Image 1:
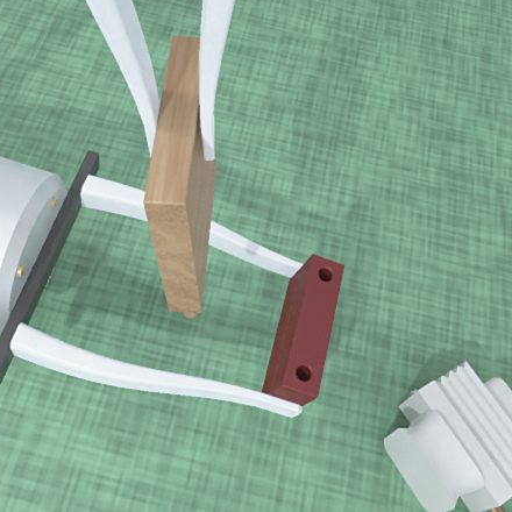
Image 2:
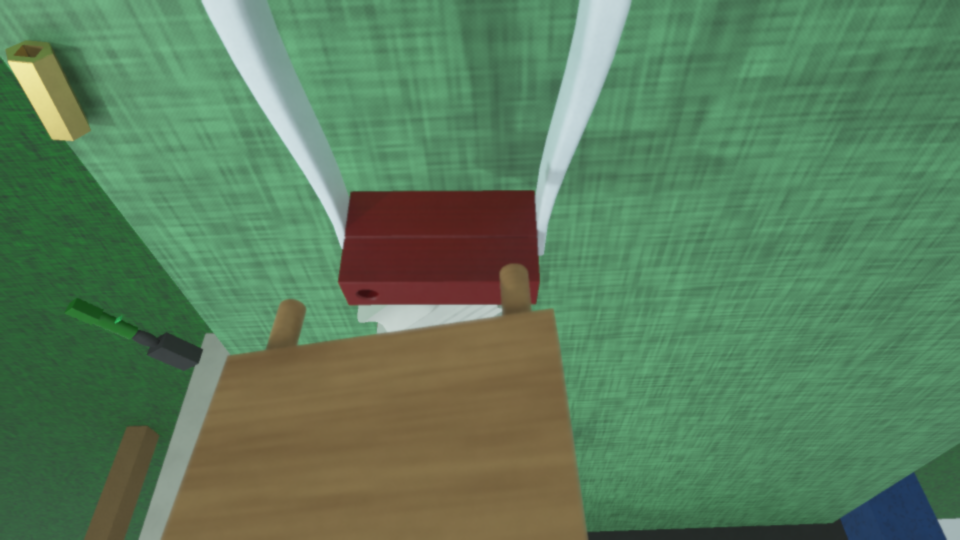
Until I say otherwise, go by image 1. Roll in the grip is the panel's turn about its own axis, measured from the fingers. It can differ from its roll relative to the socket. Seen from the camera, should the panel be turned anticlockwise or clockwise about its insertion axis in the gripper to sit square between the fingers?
Anticlockwise
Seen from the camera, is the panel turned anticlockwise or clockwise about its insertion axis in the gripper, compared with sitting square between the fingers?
Clockwise
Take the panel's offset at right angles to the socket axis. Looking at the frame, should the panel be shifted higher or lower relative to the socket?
Lower
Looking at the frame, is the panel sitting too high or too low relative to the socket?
Too high
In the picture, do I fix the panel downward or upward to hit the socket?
Fix it downward in the picture.
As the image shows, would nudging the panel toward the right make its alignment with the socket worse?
No
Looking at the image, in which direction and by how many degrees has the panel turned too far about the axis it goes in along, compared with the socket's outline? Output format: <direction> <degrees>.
counterclockwise 11
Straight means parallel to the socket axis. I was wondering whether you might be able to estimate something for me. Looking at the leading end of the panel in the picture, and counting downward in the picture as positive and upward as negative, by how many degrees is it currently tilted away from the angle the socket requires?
+5°
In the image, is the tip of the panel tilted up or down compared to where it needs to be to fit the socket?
down
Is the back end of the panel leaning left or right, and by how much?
Left, 15°
